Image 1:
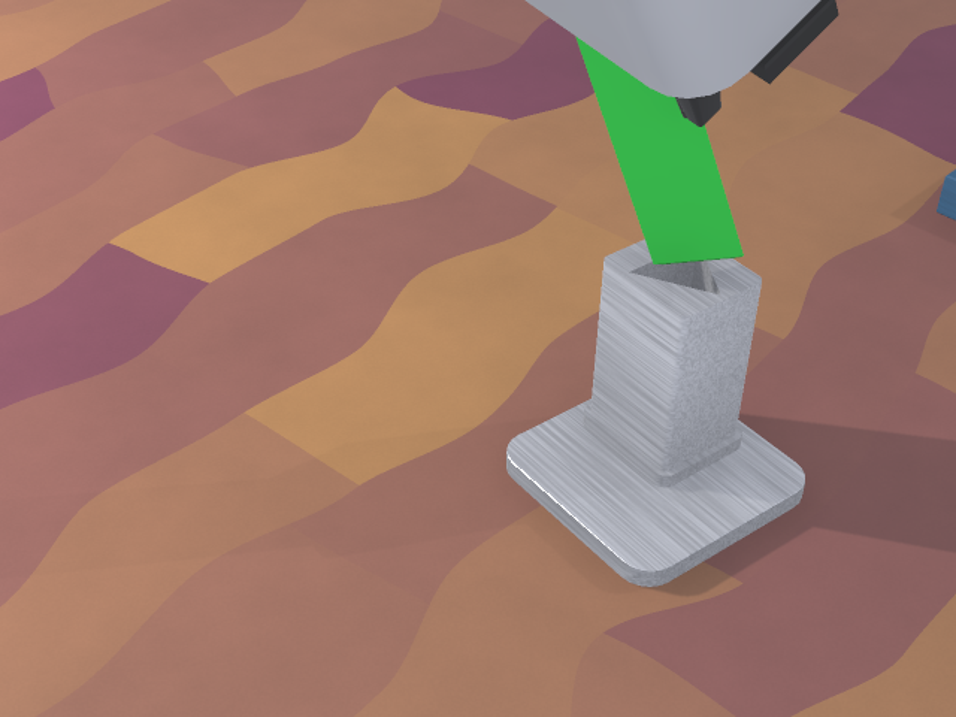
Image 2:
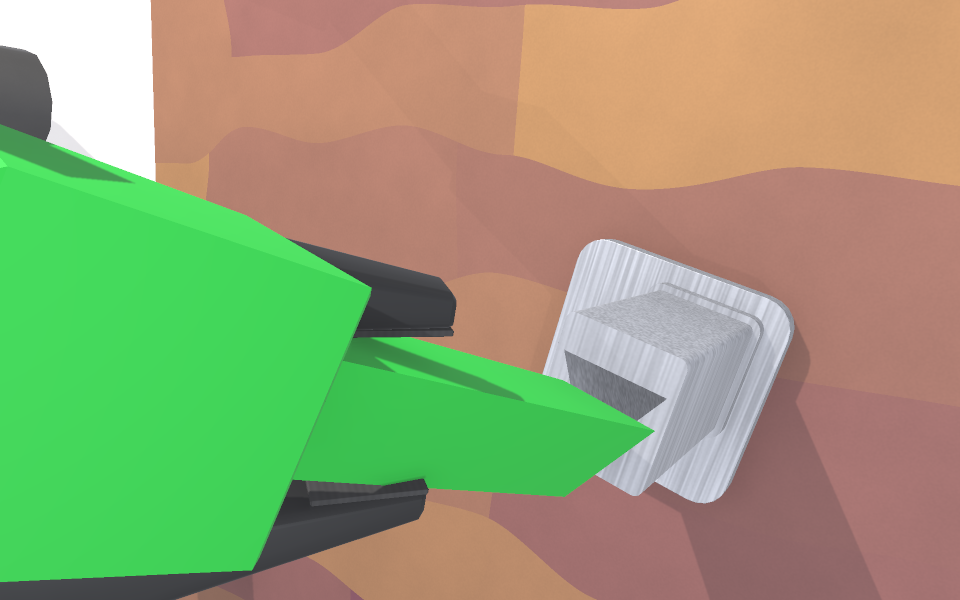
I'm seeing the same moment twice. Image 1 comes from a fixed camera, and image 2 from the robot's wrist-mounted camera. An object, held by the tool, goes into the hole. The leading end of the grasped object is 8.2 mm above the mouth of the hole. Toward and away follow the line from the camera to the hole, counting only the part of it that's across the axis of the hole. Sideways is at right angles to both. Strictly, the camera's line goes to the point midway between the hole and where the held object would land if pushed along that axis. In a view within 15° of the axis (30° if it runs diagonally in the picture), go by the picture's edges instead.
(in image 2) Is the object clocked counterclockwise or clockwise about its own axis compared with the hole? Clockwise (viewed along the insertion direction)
Counterclockwise

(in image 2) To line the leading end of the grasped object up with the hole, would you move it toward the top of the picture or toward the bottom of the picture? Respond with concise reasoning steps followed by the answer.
Tip at x=595, y=435, hole at x=603, y=402
Gap along the axis ≈ 8.2 mm
Pushed straight in, it lands at x=610, y=426
Its miss has a component of 24.0 px toward the bottom of the picture
Scale that way ≈ 4.41 px/mm
Offset = 24.0 / 4.41 = 5.4 mm
=> Up

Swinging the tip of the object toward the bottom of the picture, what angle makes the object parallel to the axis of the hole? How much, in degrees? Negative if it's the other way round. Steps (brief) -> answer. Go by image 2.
Tip at x=595, y=435
50 mm back along its center line: x=436, y=405
If it were straight, that would be at x=460, y=518
The difference has a component of 110.0 px toward the top of the picture
At about 6.13 px/mm, that's 110.0 / 6.13 = 17.9 mm
Its back end leans asin(17.9 / 50) = 21° that way, so its tip points toward the bottom of the picture
=> -21
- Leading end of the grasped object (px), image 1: x=705, y=248
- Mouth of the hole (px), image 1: x=682, y=269
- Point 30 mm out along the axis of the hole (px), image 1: x=694, y=177
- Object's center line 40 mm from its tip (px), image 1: x=666, y=124
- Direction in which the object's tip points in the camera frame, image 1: [0.34, 0.78, 0.53]
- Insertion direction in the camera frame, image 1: [-0.02, 0.78, 0.62]
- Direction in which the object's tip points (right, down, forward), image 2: [0.65, 0.24, 0.72]
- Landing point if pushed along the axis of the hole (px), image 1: x=702, y=272

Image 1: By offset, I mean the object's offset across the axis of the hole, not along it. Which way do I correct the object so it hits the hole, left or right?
left

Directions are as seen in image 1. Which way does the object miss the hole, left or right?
right
